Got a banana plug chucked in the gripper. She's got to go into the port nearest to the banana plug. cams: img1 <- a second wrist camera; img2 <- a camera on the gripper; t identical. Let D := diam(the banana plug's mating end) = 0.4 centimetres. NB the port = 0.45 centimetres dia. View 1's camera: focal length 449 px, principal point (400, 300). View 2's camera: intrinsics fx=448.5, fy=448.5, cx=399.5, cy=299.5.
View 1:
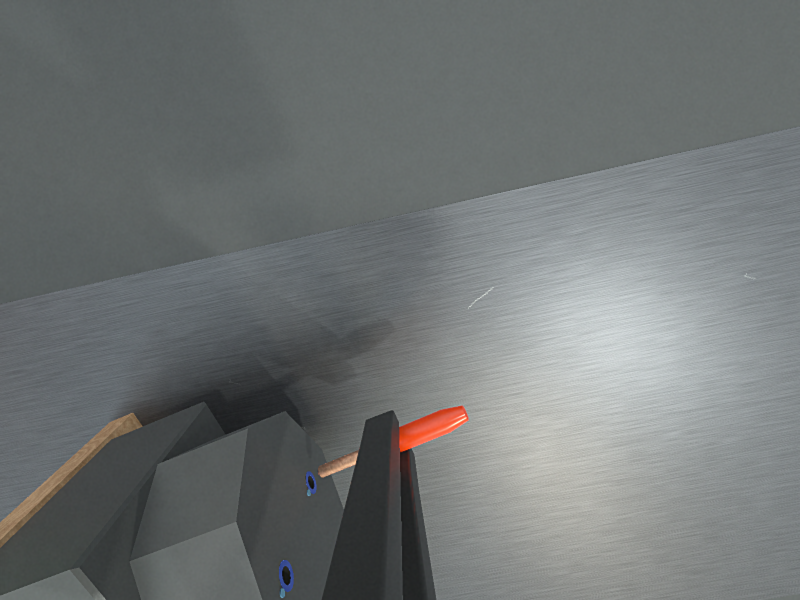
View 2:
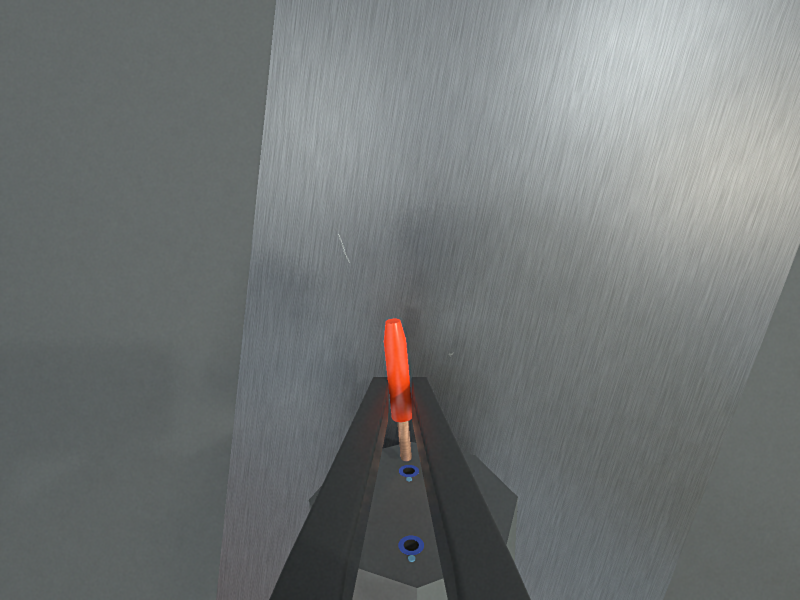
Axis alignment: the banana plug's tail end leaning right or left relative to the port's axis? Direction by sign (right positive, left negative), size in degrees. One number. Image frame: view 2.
-4
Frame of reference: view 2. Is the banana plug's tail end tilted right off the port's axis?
No
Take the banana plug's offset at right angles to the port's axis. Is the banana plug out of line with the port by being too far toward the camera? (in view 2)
No
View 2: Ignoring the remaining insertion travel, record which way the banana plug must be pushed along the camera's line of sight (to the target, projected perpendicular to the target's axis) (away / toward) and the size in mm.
Toward, 2.6 mm
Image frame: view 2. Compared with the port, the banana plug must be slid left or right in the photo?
Right
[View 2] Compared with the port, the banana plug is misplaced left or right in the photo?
Left
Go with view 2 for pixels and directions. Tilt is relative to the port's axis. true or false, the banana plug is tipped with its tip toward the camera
false
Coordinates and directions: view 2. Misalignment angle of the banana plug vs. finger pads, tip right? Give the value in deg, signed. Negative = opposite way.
5
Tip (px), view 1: (319, 472)
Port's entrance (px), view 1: (311, 482)
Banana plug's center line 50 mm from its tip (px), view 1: (452, 417)
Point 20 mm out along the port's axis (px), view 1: (365, 462)
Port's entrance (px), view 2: (408, 471)
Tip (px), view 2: (406, 459)
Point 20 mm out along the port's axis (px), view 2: (408, 421)
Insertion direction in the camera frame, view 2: [0.02, 0.97, 0.23]
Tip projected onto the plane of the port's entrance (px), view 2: (406, 466)
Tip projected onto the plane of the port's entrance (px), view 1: (311, 475)
